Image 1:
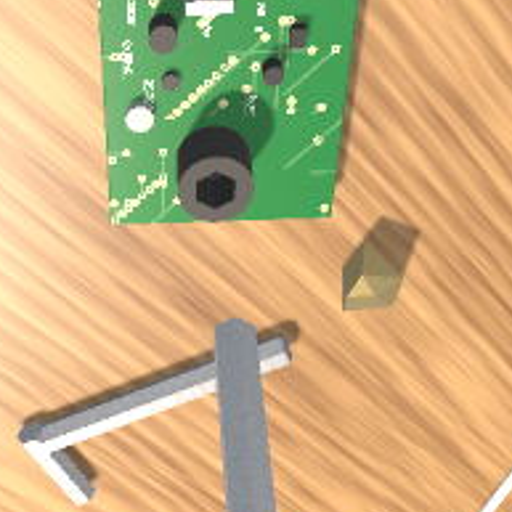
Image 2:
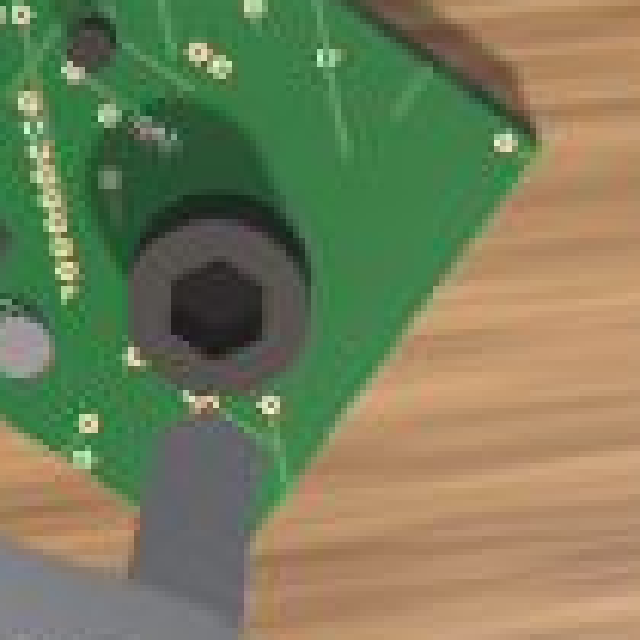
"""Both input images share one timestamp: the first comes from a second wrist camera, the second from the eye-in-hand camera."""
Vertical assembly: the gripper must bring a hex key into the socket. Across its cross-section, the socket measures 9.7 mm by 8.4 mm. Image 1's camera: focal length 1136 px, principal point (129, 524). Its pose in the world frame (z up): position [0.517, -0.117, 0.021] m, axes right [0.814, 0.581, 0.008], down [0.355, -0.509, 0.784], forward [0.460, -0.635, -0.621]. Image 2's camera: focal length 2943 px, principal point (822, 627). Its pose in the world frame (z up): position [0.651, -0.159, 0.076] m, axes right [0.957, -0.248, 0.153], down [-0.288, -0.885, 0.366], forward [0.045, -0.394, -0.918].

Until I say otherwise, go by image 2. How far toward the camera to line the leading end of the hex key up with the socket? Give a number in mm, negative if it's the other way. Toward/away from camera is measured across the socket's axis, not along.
-0.8
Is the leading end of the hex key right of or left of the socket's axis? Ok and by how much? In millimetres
0.5 mm right
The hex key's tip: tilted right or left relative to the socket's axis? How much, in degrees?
0 degrees
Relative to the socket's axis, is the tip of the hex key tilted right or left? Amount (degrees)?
0 degrees
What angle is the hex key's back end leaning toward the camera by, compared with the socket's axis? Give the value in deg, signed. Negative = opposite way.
0
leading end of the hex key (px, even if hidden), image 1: (233, 332)
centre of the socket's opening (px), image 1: (215, 190)
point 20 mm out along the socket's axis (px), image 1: (221, 249)
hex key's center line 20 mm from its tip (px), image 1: (241, 407)
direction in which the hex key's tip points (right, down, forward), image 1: [-0.01, -0.78, 0.62]
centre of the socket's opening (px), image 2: (217, 310)
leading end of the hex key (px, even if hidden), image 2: (203, 458)
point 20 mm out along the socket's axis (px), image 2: (208, 373)
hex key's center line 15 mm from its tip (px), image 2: (194, 523)
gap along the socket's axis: 45.0 mm
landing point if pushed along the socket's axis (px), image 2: (223, 302)
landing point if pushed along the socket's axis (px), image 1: (220, 190)
